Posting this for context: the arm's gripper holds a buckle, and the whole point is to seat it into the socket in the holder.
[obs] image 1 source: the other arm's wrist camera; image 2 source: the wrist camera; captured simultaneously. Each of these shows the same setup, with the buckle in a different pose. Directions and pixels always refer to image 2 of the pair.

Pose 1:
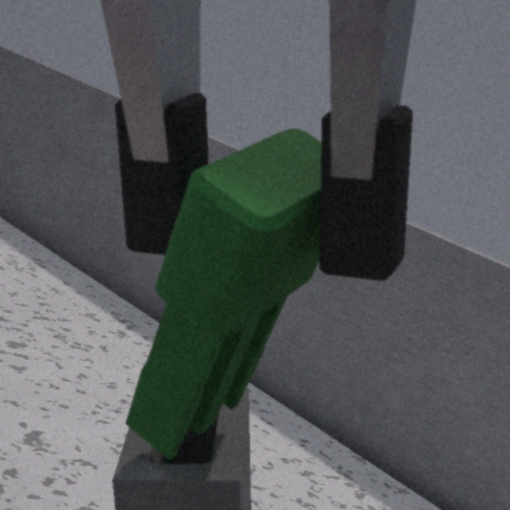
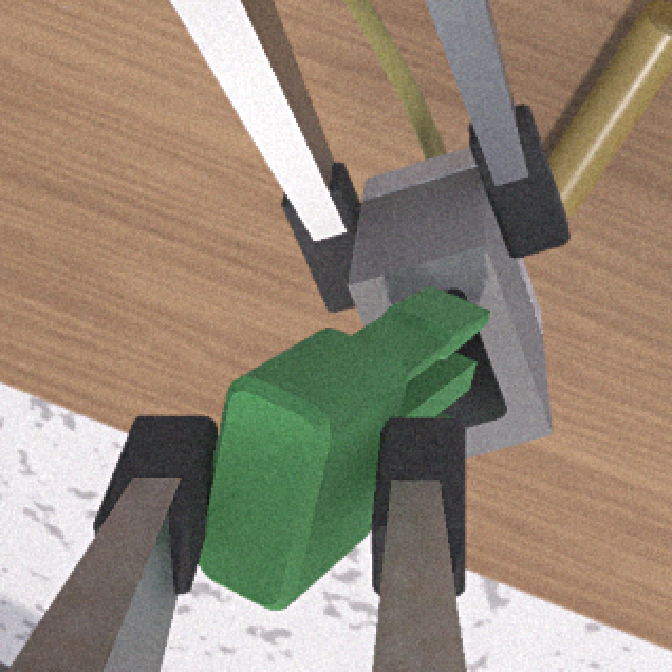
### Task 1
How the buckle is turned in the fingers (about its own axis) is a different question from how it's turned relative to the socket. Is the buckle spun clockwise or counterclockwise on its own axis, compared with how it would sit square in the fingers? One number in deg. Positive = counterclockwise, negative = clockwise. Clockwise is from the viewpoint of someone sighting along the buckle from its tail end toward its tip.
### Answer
-14
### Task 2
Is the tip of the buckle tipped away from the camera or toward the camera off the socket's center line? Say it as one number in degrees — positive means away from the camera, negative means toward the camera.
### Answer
9
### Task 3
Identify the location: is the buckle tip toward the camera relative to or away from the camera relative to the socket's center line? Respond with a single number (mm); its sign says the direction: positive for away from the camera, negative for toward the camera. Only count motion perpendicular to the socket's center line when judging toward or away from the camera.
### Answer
-2.4
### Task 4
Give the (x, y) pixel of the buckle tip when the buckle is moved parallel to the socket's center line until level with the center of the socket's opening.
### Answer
(444, 343)
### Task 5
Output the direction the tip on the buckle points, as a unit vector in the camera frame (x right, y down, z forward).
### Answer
[0.42, -0.22, 0.88]

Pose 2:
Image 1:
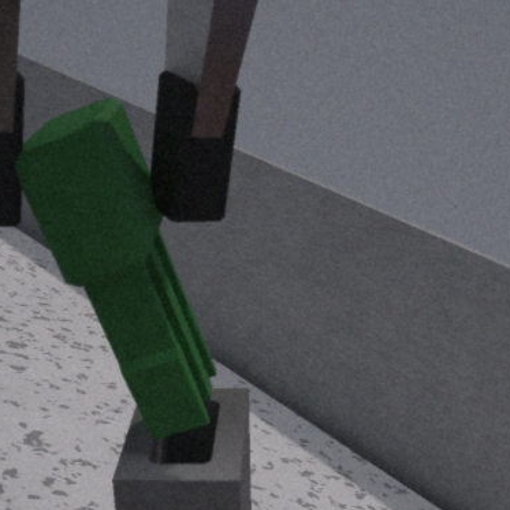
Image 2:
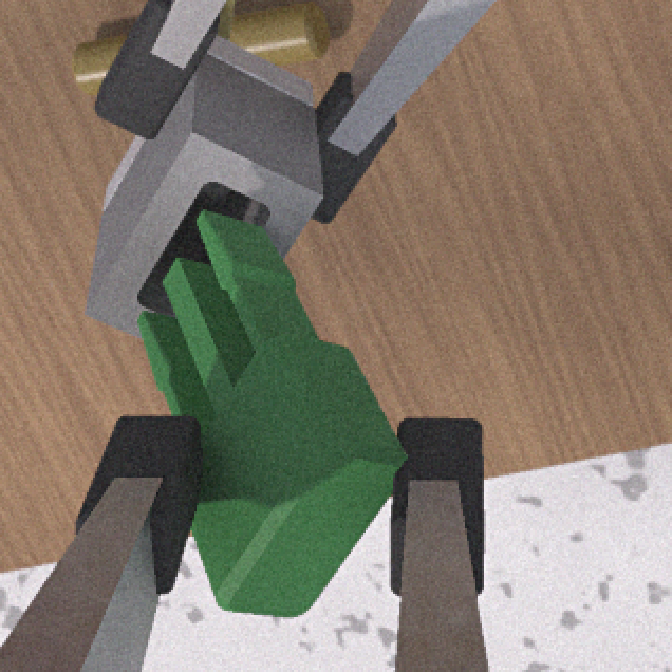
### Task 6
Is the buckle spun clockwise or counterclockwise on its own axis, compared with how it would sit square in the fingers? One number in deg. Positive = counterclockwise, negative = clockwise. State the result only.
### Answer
-34
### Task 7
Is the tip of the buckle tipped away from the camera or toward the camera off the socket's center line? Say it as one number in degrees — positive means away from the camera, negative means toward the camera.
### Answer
-7
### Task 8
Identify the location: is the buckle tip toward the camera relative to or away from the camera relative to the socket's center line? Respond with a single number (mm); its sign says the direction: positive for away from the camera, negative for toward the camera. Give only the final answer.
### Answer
0.0
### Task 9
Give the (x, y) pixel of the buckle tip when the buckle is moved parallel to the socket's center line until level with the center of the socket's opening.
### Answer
(201, 256)
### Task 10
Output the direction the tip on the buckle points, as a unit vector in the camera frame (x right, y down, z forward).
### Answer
[-0.38, -0.57, 0.73]

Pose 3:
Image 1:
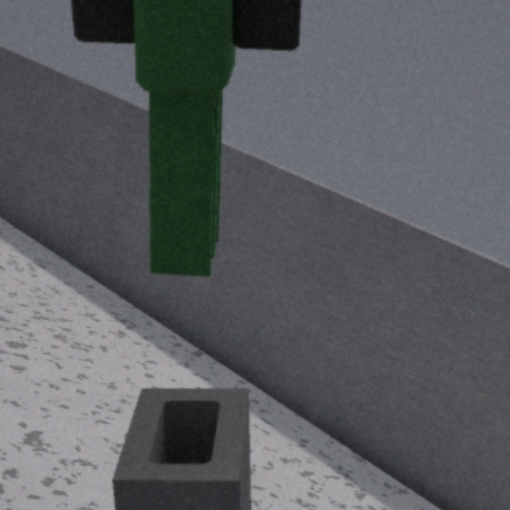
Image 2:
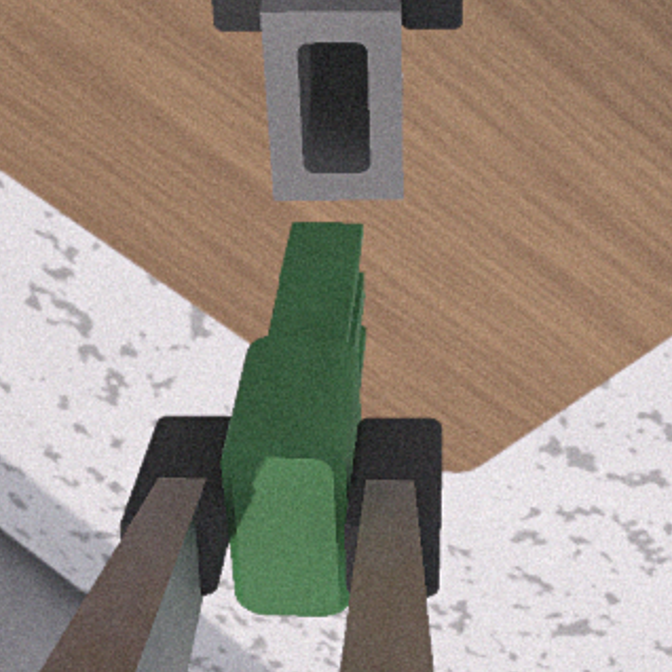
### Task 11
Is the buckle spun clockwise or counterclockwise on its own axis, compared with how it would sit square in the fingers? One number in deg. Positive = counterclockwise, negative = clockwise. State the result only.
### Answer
0
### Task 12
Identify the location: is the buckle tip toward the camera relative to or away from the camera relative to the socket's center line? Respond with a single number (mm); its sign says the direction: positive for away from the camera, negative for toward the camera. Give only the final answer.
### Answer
9.5
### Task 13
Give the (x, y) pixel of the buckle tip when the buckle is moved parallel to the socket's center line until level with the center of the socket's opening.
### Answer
(336, 176)
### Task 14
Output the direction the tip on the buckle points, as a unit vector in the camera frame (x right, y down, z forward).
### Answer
[0.03, -0.54, 0.84]

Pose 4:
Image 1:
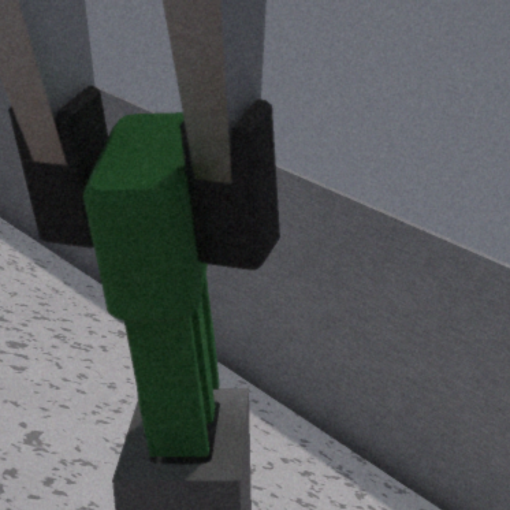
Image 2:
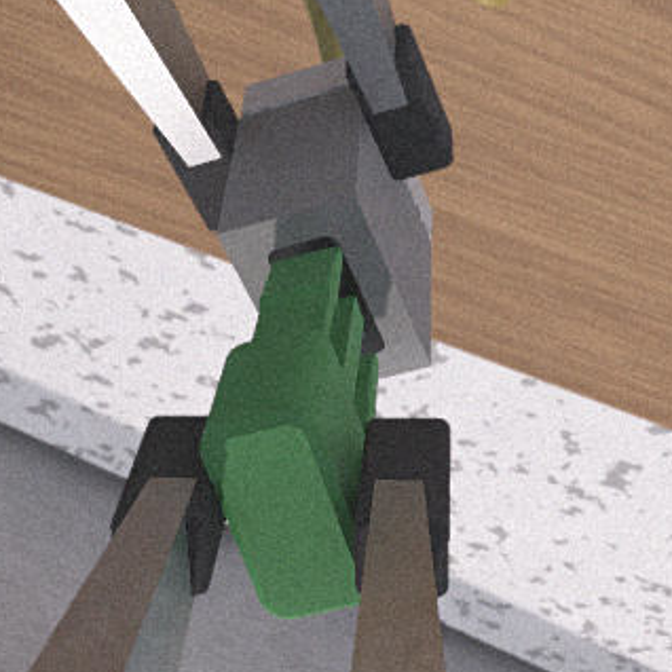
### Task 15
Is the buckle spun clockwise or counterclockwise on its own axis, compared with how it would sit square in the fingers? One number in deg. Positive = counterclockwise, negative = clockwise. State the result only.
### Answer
16
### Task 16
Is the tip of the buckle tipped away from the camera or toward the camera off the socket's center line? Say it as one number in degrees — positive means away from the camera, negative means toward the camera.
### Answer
12
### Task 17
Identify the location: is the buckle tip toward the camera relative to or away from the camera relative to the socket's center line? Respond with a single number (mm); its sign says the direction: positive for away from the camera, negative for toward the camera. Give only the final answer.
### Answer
0.1
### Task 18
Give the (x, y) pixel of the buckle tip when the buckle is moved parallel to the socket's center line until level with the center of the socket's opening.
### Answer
(327, 303)
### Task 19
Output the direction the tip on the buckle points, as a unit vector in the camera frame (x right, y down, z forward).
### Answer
[0.01, -0.40, 0.92]

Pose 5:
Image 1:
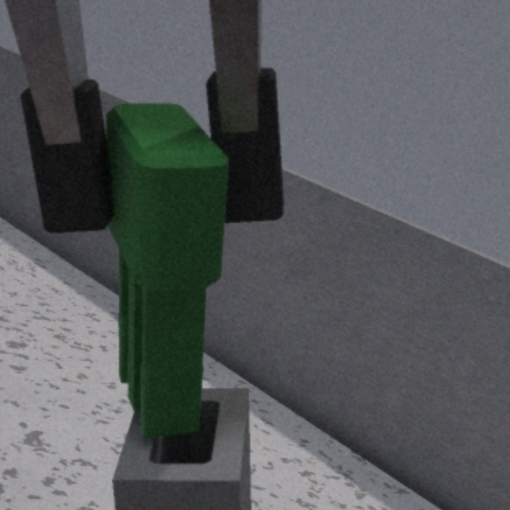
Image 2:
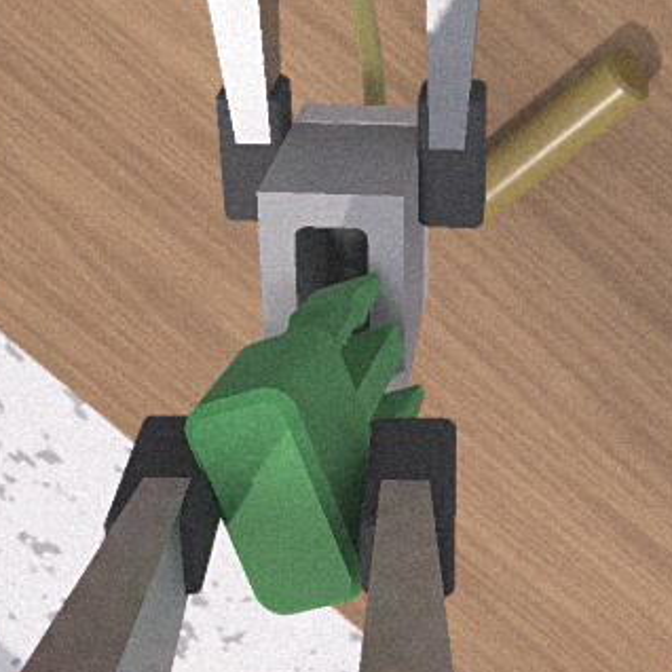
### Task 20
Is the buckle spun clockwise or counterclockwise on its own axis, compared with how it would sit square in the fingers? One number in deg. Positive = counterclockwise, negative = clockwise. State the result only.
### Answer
21
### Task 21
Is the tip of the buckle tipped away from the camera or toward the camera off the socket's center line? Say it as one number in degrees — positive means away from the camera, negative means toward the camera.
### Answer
4
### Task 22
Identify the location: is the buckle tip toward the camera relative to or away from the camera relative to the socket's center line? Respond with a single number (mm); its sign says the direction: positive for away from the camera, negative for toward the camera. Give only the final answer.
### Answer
3.1
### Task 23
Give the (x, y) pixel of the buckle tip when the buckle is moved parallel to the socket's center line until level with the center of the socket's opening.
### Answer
(372, 336)
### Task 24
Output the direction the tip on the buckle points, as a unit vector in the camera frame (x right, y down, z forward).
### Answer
[0.17, -0.28, 0.95]

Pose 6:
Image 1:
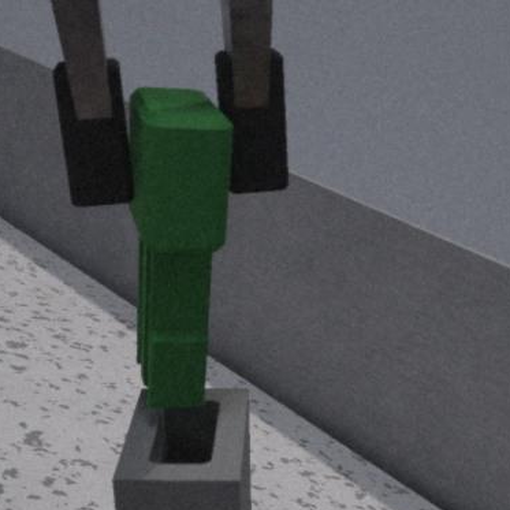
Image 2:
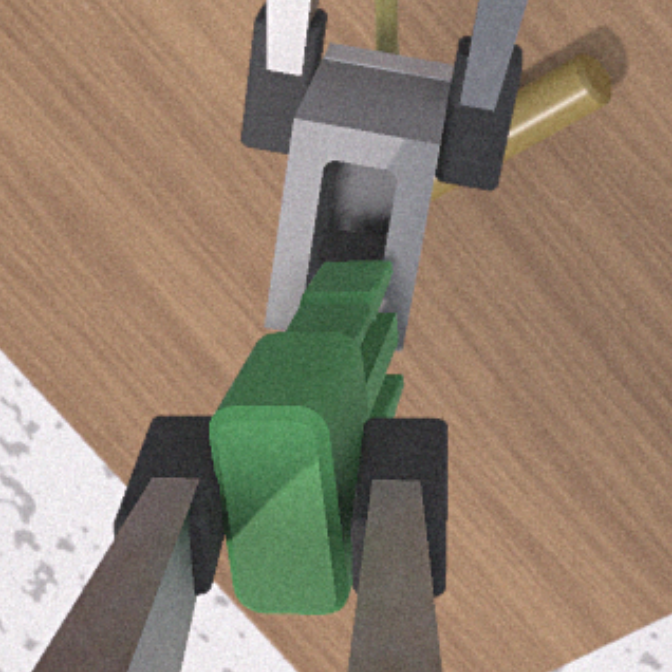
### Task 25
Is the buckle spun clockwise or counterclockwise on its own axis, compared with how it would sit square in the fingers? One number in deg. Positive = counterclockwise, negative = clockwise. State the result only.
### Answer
5
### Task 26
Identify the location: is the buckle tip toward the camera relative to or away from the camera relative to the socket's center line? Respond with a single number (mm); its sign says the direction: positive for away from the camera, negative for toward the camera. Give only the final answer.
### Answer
8.5
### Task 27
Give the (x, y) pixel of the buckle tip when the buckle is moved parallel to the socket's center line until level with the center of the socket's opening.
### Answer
(367, 313)
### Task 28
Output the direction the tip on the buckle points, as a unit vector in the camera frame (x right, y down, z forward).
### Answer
[0.14, -0.35, 0.92]
